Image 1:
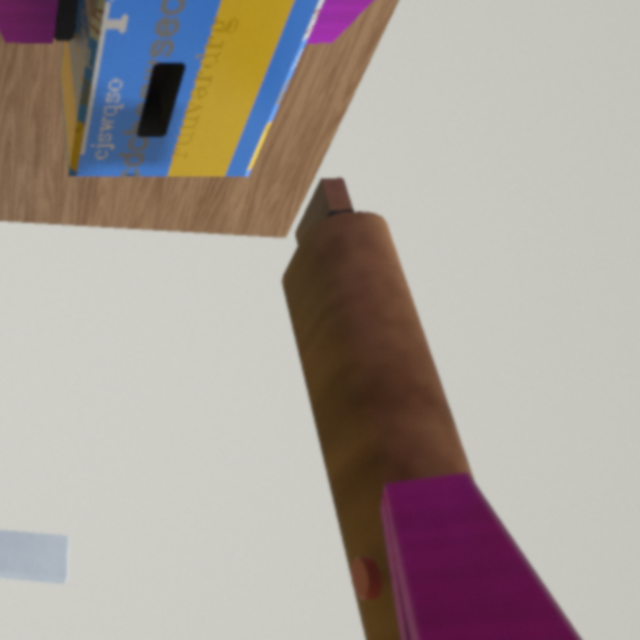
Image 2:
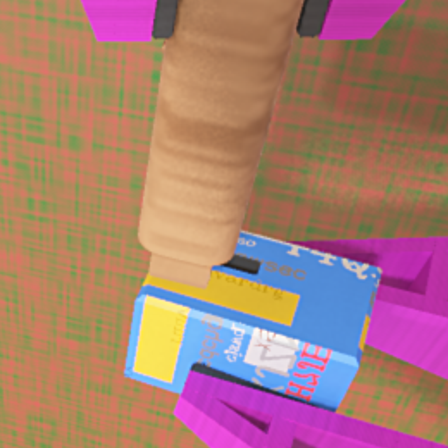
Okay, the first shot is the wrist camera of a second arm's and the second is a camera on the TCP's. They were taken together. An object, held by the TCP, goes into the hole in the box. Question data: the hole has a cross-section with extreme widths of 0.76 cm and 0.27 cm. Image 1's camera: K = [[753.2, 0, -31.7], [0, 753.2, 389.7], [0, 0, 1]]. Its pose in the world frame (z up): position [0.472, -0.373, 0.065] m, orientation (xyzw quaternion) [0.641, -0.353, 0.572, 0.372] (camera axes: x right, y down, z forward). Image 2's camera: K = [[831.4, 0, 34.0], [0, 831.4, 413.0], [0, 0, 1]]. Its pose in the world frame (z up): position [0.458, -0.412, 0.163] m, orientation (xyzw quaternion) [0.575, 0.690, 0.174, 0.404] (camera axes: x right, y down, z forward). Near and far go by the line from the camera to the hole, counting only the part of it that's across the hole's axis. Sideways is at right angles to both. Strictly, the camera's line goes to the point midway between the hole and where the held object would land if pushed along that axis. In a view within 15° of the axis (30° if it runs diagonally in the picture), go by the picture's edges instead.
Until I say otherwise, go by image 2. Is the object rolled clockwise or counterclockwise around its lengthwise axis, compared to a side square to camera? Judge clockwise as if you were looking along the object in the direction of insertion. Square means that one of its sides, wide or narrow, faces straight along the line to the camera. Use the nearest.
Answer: clockwise
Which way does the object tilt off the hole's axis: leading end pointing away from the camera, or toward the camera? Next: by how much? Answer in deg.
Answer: 1 degree toward
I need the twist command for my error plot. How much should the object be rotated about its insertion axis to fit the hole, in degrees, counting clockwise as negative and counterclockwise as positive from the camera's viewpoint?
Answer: -3°
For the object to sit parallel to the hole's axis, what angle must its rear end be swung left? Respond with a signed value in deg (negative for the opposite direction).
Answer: 0
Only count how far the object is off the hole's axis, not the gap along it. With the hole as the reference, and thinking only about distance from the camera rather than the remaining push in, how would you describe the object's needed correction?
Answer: Further from the camera
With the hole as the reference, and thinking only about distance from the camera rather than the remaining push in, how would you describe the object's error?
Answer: Closer to the camera than the target
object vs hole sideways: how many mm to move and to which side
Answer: 5.4 mm, right
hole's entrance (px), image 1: [160, 101]
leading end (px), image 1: [317, 205]
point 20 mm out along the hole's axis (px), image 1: [195, 291]
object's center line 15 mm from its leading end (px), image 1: [360, 356]
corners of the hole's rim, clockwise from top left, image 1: [153, 62], [187, 62], [165, 137], [135, 137]
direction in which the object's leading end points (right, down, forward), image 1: [0.02, -0.87, 0.50]
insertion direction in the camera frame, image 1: [0.00, -0.87, 0.50]
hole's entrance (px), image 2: [230, 260]
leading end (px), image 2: [178, 277]
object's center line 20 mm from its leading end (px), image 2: [210, 122]
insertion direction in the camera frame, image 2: [0.00, 0.57, 0.82]
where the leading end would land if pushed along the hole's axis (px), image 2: [169, 323]
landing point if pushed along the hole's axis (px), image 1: [297, 139]
